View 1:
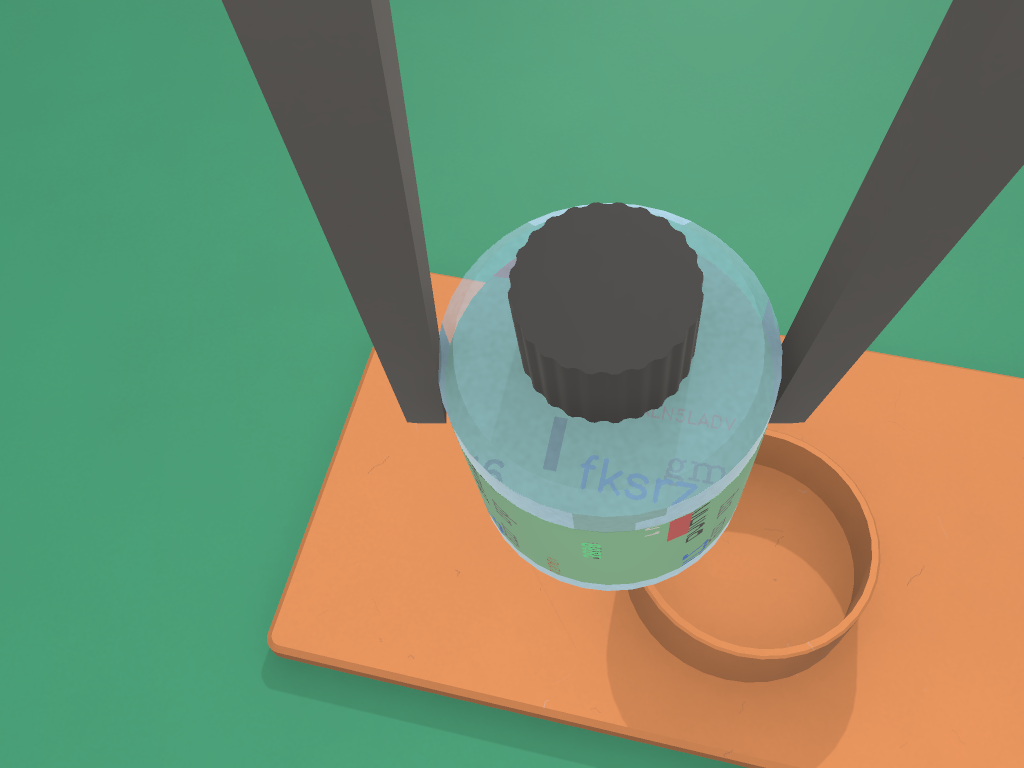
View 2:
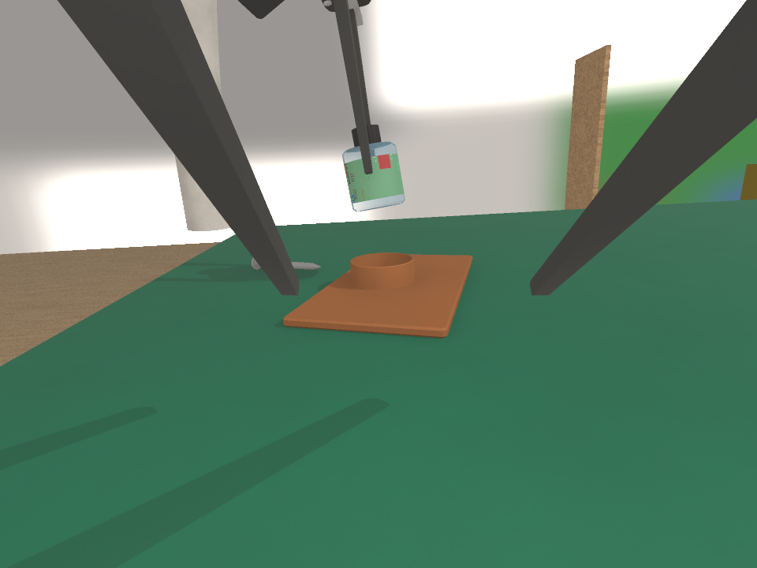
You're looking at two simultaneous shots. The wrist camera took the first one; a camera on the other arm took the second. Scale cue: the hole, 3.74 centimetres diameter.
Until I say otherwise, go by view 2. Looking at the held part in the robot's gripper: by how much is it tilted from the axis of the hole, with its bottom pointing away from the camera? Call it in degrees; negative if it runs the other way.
-5
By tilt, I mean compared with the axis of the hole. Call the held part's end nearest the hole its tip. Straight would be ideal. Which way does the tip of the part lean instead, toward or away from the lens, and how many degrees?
Toward the lens, 5°
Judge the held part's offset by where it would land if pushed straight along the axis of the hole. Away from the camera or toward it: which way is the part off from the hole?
away
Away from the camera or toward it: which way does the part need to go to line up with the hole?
toward
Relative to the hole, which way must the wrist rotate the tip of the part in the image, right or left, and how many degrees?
Left, 8 degrees
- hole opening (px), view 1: (753, 534)
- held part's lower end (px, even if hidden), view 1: (609, 463)
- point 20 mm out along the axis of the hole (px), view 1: (778, 480)
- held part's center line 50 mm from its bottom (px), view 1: (605, 290)
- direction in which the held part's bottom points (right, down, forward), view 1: [0.09, 0.39, 0.92]
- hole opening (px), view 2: (382, 259)
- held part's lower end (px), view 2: (379, 207)
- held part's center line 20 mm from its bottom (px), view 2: (373, 177)
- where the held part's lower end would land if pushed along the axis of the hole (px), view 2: (381, 251)
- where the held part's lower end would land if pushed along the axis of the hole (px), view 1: (599, 545)
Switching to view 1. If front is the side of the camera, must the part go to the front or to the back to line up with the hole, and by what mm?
To the back, 9.9 mm.
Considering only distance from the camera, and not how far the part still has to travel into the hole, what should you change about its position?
Move it farther from the camera
